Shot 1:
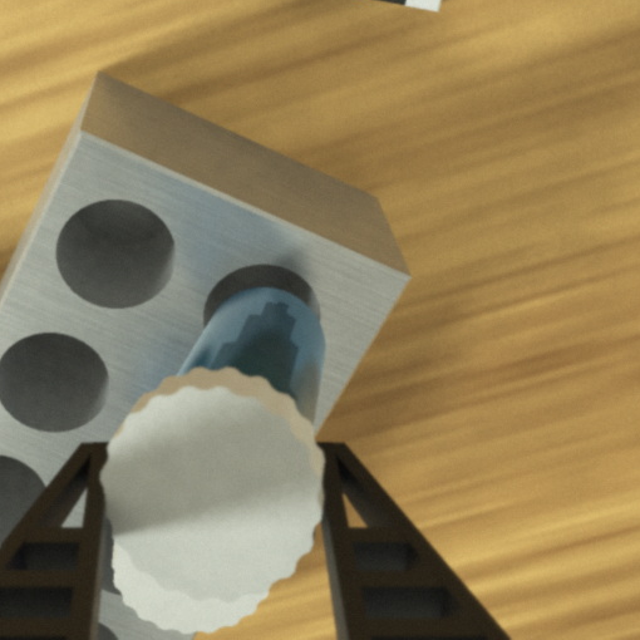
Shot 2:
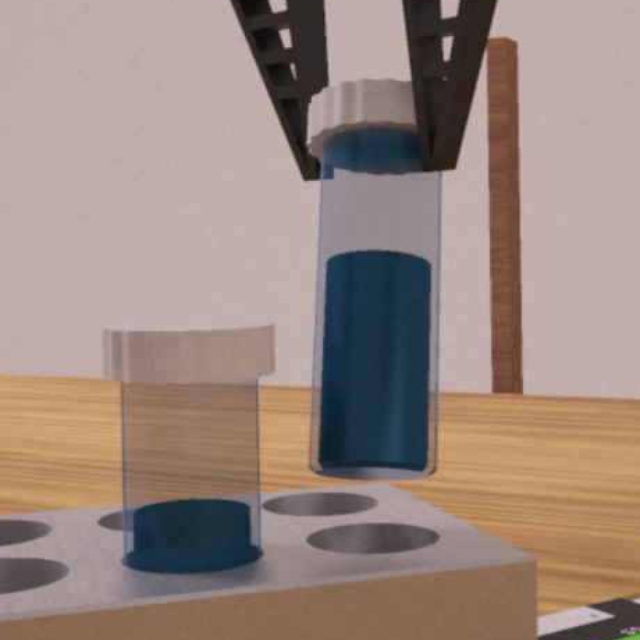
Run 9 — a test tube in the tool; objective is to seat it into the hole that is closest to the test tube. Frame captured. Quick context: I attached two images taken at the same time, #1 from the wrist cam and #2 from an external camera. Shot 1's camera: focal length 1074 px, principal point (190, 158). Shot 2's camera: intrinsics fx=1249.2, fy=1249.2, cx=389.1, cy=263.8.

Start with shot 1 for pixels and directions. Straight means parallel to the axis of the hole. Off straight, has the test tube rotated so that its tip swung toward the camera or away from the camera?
Away from the camera

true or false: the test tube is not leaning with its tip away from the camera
false

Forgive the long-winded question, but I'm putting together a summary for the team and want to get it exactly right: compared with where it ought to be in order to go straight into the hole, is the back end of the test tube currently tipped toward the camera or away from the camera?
Toward

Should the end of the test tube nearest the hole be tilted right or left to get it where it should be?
left

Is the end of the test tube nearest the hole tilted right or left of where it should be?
right
